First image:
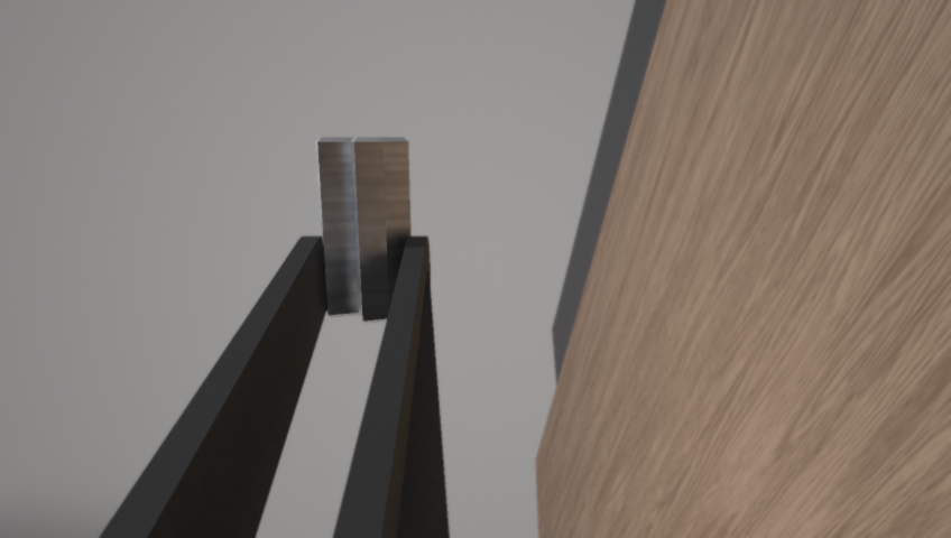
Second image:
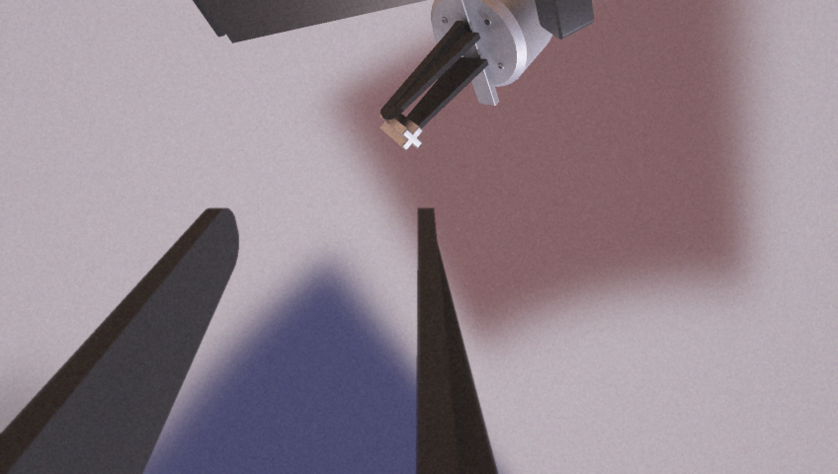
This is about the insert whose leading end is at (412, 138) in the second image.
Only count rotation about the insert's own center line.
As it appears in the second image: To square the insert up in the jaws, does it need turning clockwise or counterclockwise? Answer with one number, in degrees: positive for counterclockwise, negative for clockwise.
-18

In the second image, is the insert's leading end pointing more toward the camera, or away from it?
toward
